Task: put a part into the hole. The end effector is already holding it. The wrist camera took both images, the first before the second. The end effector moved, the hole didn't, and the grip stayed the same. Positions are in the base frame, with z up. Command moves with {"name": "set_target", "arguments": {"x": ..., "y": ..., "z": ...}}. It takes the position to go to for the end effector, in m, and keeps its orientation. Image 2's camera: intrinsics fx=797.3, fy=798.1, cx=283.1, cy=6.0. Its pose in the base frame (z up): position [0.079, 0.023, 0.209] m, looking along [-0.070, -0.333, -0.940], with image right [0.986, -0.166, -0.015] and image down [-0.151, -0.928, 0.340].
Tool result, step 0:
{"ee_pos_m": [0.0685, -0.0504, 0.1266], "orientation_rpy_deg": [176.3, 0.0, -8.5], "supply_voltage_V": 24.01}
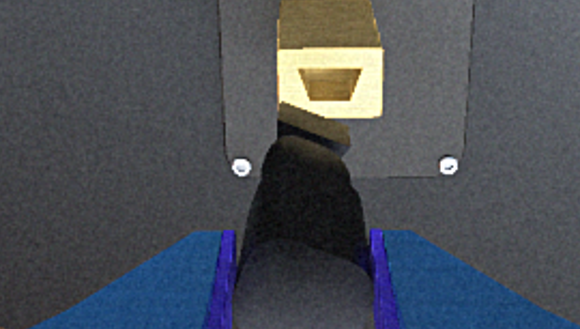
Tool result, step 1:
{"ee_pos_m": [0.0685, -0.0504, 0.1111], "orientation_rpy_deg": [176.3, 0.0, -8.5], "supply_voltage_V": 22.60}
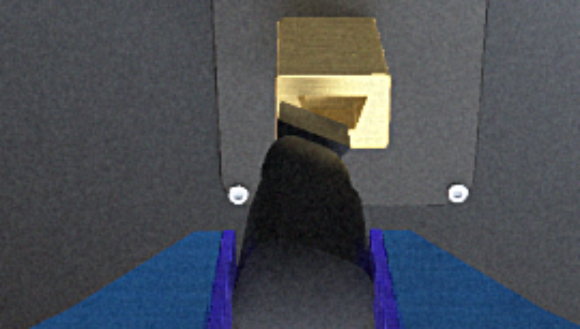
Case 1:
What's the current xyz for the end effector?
[0.0685, -0.0504, 0.1111]

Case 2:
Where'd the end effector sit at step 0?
[0.0685, -0.0504, 0.1266]
